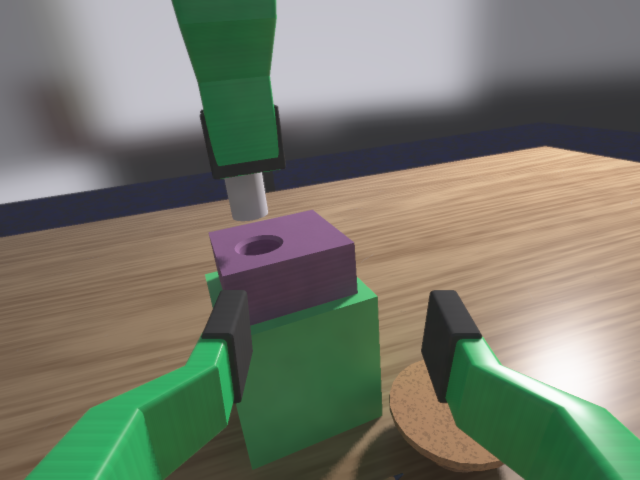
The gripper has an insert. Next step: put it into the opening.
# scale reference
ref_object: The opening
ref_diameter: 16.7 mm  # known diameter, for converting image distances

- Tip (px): (250, 214)
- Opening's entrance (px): (259, 244)
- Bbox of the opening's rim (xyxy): [238, 236, 279, 253]
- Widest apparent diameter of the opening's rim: 42 px
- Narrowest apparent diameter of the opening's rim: 16 px
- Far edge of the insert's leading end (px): (249, 209)
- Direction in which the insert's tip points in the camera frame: [0.10, 0.91, 0.40]
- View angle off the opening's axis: 67°
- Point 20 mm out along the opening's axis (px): (250, 197)
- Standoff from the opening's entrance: 13 mm
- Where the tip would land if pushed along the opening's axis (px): (255, 245)
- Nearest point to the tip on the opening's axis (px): (253, 214)
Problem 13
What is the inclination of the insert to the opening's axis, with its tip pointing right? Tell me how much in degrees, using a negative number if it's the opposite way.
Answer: 0
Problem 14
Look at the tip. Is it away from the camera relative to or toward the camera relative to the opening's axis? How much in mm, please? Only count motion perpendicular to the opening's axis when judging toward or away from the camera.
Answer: 0 mm
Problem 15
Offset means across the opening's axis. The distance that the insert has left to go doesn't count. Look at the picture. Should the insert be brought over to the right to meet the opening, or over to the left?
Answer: right
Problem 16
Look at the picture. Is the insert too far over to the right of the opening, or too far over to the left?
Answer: left
